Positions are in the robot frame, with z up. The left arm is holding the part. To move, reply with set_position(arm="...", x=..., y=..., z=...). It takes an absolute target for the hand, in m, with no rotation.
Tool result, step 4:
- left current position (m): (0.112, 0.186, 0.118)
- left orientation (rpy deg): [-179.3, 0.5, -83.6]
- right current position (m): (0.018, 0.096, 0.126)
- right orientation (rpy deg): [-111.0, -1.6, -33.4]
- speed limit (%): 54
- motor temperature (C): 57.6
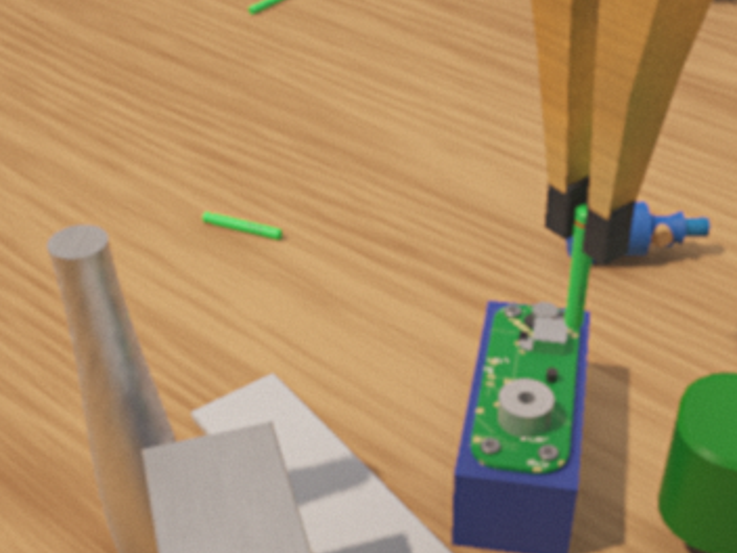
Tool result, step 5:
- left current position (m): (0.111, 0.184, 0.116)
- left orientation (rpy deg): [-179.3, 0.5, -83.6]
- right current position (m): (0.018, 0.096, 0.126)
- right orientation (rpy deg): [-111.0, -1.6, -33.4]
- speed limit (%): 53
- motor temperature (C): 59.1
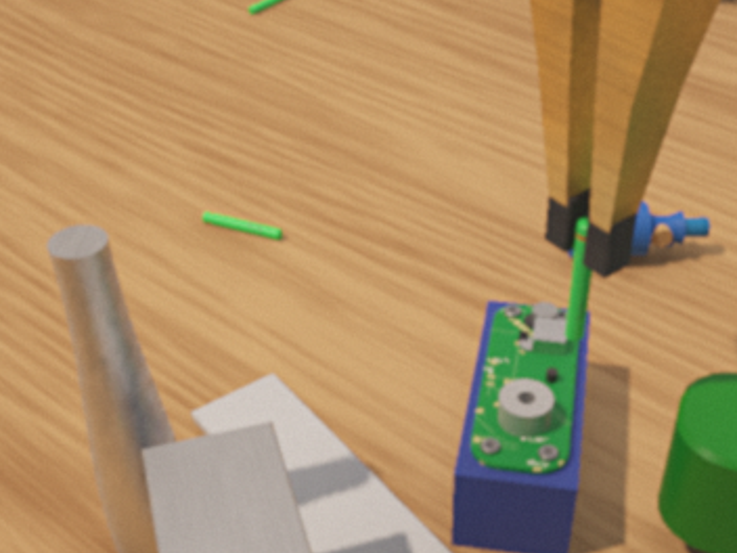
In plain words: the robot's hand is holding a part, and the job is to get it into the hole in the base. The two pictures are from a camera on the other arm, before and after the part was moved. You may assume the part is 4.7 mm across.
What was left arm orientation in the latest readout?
[-179.3, 0.5, -83.6]
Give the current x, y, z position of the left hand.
(0.111, 0.184, 0.116)
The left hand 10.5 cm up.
set_position(arm="left", x=0.111, y=0.184, z=0.221)
